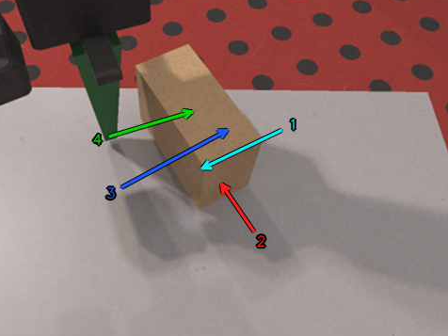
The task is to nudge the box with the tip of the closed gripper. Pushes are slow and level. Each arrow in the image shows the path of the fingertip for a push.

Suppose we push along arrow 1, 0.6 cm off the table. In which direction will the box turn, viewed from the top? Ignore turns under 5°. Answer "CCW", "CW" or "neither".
CW
